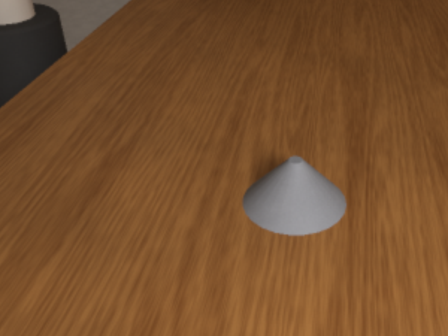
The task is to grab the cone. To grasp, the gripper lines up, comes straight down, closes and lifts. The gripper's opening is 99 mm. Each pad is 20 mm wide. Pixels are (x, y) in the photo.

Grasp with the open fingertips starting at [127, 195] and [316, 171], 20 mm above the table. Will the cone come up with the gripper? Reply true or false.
false
